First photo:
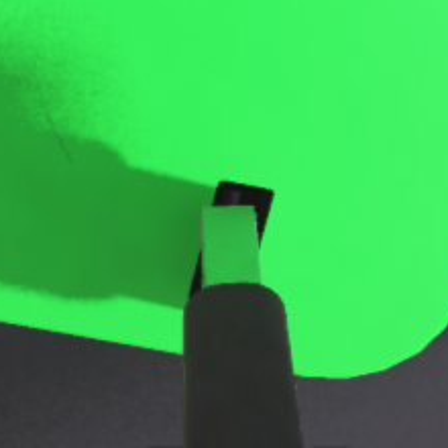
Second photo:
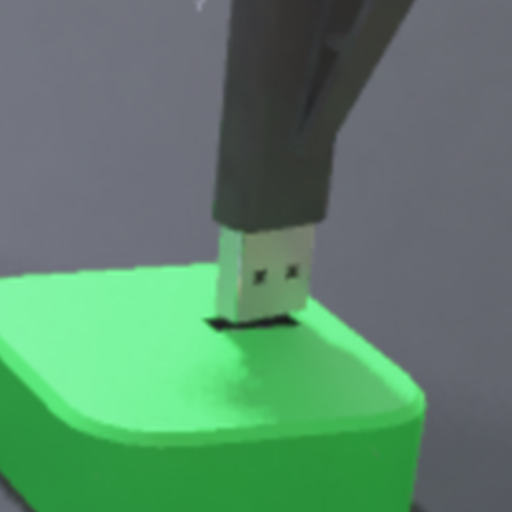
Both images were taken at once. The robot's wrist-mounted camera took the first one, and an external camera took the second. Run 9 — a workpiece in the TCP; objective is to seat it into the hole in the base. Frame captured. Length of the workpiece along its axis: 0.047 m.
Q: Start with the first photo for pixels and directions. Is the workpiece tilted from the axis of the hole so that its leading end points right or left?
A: Left

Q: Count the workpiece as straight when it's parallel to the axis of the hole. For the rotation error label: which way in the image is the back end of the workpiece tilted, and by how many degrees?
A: Right, 2°

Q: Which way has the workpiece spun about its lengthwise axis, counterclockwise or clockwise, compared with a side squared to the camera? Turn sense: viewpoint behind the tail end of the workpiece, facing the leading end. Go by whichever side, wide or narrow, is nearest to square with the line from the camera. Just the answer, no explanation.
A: Clockwise

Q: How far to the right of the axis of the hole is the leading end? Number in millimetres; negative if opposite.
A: 0

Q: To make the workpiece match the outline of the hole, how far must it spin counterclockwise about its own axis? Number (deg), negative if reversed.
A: -13

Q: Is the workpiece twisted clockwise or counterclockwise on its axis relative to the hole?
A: Counterclockwise

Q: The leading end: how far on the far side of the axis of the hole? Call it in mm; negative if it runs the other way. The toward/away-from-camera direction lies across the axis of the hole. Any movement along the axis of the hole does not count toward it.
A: 1

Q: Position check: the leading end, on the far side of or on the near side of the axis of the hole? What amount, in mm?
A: Far side, 1 mm

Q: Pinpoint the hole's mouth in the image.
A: (230, 246)

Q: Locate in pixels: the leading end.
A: (227, 265)

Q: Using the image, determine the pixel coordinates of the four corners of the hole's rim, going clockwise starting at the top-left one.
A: (218, 178), (276, 189), (242, 310), (186, 300)

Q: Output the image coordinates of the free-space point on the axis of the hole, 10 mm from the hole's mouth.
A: (231, 322)

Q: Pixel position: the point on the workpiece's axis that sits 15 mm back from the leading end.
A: (236, 391)

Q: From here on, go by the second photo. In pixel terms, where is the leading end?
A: (260, 312)

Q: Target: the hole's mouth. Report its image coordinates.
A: (251, 321)

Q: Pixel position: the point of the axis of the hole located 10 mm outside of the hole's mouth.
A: (260, 246)

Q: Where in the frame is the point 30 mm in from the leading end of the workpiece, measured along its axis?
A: (283, 77)

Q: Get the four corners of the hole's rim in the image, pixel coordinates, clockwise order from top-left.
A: (198, 318), (286, 311), (304, 325), (215, 332)

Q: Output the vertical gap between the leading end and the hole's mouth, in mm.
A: 1 mm

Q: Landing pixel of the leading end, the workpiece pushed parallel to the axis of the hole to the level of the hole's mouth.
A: (259, 321)

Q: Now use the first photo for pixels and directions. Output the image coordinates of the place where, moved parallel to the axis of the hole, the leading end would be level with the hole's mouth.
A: (227, 256)
